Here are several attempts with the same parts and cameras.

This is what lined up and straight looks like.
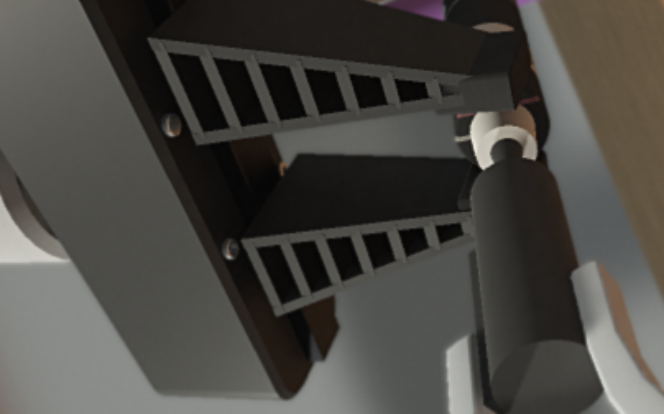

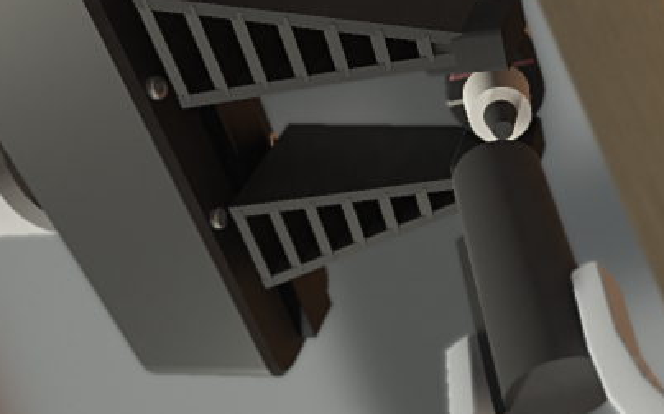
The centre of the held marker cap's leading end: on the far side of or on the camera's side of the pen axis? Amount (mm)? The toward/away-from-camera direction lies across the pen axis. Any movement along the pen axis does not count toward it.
3 mm to the far side
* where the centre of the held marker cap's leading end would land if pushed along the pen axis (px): (491, 144)
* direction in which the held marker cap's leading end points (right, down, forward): [-0.16, -0.73, 0.67]

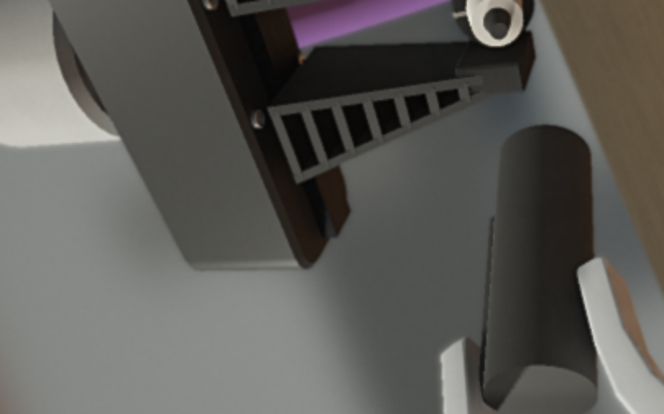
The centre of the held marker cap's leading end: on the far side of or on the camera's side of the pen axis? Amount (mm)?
2 mm to the far side
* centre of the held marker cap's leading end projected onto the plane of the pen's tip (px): (515, 36)
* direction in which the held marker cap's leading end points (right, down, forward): [0.07, -0.79, 0.60]
